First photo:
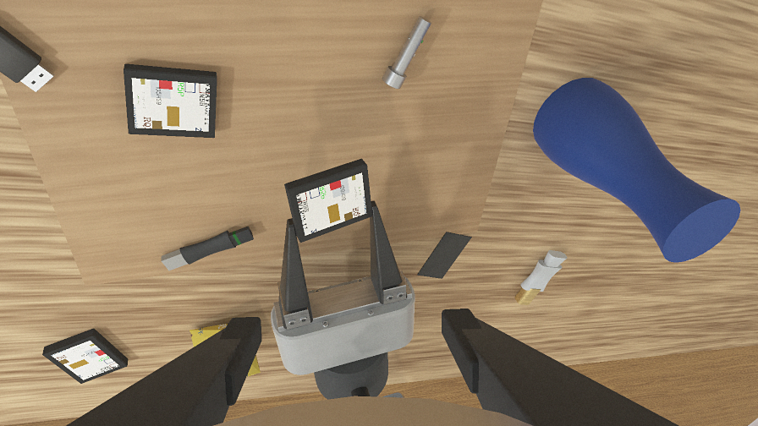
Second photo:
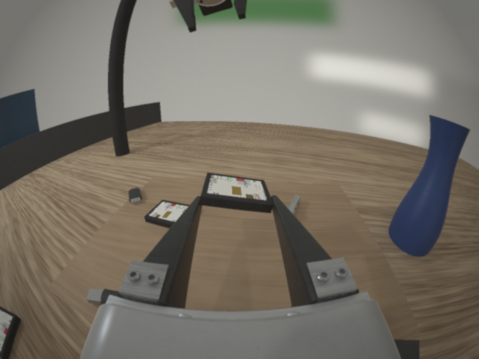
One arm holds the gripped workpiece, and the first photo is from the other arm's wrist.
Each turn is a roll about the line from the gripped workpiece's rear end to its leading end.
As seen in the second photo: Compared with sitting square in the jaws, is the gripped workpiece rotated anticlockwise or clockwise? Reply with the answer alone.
Clockwise

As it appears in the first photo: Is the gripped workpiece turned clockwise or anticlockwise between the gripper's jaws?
Anticlockwise

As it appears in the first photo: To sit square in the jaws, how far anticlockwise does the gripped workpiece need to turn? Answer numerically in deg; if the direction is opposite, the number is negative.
-10

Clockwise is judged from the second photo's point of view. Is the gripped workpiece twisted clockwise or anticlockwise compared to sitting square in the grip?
Clockwise
